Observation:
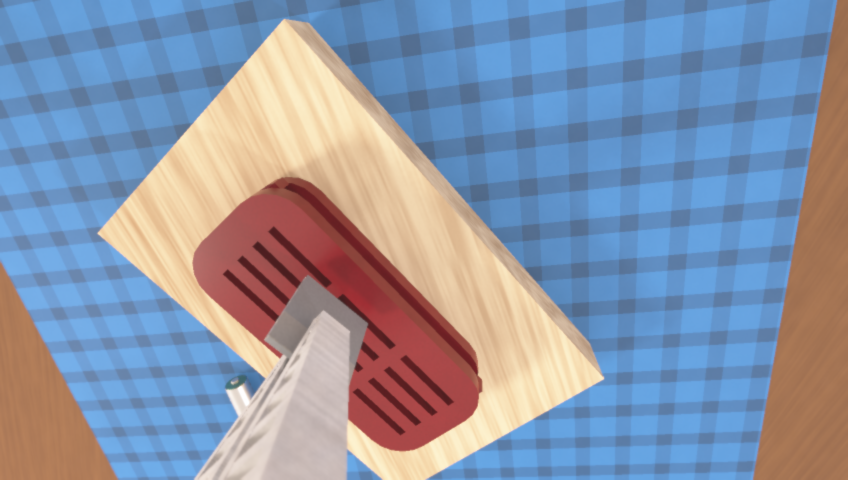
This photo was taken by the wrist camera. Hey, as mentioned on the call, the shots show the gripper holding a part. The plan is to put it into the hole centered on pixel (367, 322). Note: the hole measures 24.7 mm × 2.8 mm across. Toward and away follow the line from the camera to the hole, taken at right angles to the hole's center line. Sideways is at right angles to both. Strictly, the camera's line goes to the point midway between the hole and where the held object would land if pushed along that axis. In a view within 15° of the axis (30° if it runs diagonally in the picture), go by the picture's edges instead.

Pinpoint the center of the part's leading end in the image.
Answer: [336, 301]
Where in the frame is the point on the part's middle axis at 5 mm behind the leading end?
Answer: [332, 309]
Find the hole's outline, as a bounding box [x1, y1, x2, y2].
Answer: [336, 293, 396, 349]
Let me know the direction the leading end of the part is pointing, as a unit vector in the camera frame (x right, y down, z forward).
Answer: [0.05, -0.38, 0.92]
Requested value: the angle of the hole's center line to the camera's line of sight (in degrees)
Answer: 35
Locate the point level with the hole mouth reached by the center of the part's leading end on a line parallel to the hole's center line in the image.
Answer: [339, 294]
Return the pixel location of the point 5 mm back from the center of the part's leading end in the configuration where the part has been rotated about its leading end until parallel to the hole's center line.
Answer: [332, 309]
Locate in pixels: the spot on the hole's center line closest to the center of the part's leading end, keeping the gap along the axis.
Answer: [364, 329]
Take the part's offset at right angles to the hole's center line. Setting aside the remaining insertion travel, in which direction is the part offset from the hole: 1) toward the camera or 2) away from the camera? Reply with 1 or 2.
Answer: 1
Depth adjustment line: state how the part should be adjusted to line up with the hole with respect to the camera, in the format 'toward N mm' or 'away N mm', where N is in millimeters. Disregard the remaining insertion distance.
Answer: away 5.5 mm
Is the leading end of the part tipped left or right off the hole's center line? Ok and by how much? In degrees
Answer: 2° left
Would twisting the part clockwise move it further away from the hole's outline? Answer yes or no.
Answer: No
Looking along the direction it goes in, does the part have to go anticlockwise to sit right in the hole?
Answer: No
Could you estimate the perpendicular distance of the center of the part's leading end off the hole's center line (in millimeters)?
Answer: 12.6
